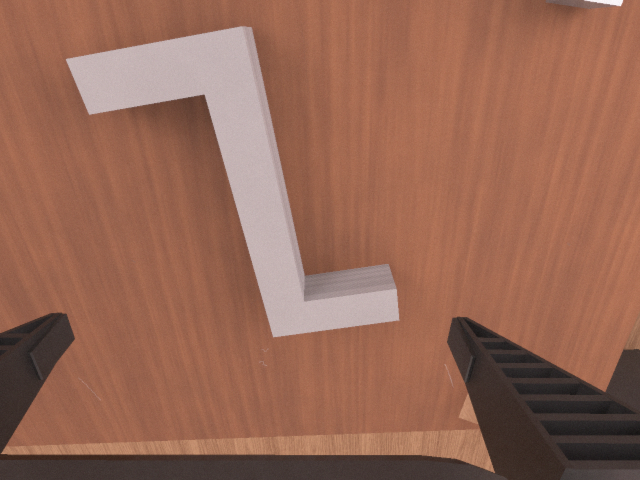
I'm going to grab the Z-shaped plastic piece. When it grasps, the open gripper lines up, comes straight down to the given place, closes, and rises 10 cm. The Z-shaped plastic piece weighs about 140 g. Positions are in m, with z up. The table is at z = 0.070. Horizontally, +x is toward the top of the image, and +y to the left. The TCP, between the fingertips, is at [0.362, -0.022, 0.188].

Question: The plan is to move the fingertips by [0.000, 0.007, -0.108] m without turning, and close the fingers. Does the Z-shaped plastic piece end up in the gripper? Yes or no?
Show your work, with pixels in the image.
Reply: Open fingertips: [170, 190] and [374, 194]
Their height above the table: 0.010 m
Way in: clear.
The fingers overlap it by 0.017 m from their tips.
Width at the pads: 0.024 m
Once gripped, the pads press on it about 10° from head-on.
Weight: about 140 g
Center of mass: [263, 201], 0.004 m horizontally from the middle of where it's gripped
The pads can hold that.
Answer: Yes

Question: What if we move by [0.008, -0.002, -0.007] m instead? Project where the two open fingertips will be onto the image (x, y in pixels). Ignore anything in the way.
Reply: [82, 285] and [451, 290]

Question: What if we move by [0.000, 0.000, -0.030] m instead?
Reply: [118, 269] and [423, 273]

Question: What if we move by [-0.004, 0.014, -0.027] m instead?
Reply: [76, 284] and [384, 288]
